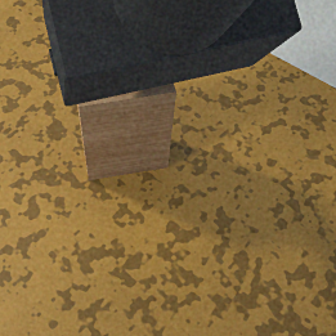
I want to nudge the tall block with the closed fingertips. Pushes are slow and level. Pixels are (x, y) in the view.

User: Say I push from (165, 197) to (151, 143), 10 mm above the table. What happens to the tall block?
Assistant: It slides, and turns counterclockwise by about 30° (seen from above).
